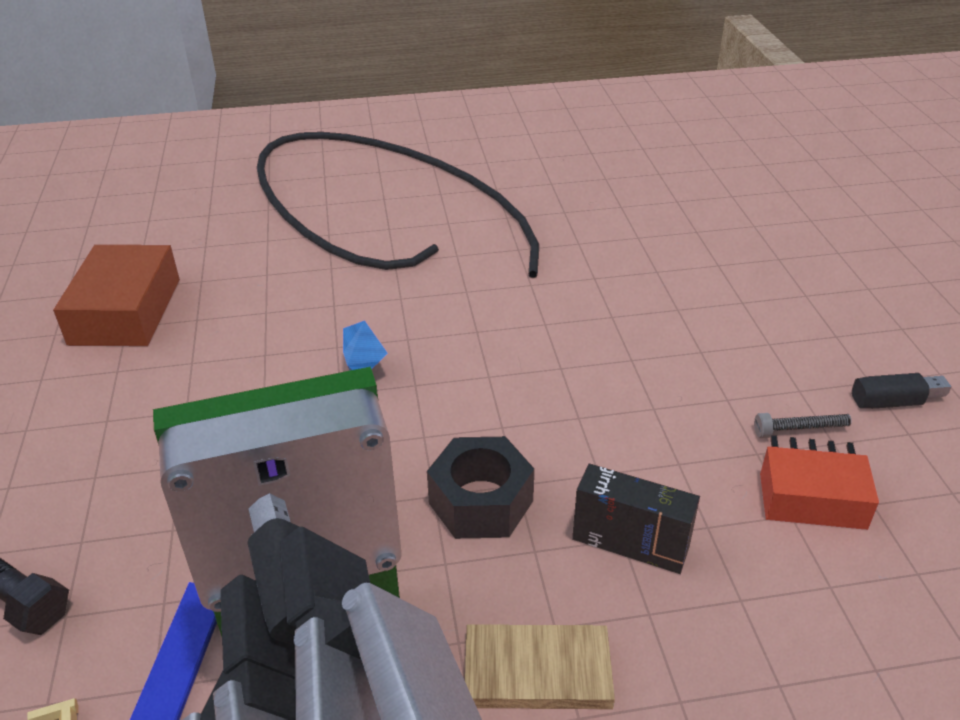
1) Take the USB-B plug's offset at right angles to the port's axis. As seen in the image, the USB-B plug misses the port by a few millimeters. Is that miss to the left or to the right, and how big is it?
To the left, 2.7 mm
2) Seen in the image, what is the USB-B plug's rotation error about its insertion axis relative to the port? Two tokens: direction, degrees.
anticlockwise 39
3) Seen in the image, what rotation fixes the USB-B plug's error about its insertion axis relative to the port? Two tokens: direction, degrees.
clockwise 39
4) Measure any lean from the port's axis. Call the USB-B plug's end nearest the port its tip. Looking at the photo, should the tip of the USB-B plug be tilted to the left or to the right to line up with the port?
To the right.
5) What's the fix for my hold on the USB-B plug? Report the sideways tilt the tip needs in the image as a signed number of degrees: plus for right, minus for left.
4°
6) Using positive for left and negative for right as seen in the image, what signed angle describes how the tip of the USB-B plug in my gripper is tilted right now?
4°
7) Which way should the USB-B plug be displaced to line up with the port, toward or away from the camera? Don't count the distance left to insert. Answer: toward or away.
toward
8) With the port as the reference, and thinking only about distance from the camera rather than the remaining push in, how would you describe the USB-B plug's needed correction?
Closer to the camera
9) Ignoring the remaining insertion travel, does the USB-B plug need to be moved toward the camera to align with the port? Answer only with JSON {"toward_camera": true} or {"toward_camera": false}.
{"toward_camera": true}
